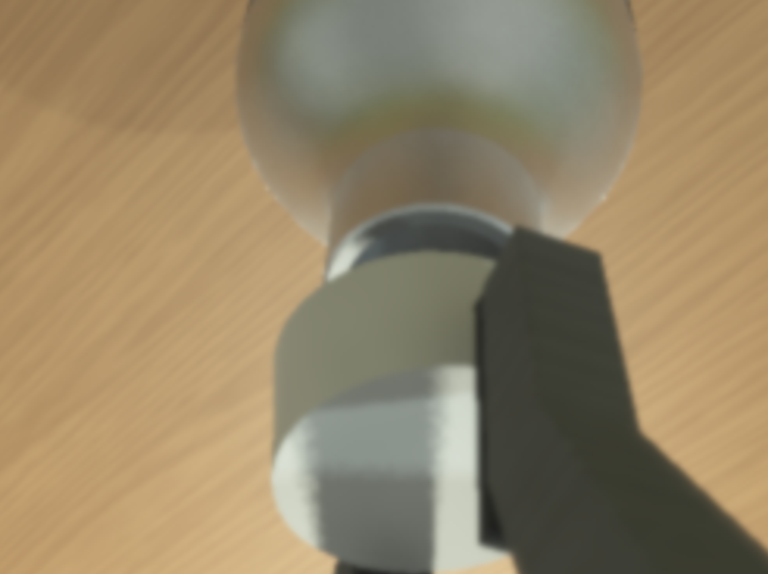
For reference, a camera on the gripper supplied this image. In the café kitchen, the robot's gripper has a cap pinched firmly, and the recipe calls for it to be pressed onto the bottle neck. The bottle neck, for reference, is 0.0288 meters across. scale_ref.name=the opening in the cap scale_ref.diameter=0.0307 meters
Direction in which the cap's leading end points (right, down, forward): [-0.09, -0.70, 0.71]

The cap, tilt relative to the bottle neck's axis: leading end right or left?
Left

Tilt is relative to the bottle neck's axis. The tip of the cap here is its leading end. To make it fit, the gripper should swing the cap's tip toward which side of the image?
Right
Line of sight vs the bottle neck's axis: 38.8°
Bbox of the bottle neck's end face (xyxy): [326, 210, 543, 380]
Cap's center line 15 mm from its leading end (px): [433, 460]
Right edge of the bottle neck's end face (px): [543, 303]
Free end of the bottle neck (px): [434, 300]
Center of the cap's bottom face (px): [422, 362]
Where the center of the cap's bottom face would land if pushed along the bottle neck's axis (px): [424, 296]
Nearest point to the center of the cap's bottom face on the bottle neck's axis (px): [433, 366]

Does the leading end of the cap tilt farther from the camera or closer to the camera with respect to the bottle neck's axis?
Closer
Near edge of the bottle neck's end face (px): [437, 210]

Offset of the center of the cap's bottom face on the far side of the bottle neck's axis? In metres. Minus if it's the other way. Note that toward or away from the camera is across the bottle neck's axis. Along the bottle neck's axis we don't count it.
-0.001
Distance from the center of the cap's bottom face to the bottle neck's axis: 0.001 m
